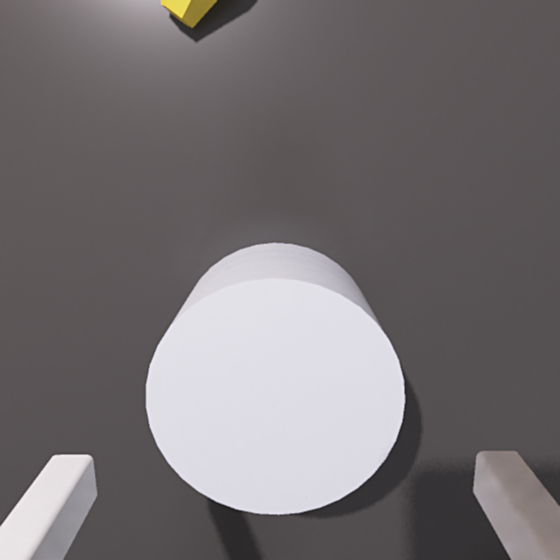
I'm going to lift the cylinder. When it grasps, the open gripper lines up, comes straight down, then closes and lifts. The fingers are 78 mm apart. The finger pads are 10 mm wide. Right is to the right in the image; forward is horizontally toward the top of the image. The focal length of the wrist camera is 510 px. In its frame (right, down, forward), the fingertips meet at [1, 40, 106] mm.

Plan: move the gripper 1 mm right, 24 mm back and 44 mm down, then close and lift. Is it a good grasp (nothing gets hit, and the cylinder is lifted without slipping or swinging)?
No

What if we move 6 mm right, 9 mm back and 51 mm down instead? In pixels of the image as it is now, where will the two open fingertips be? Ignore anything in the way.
[177, 398] and [429, 395]
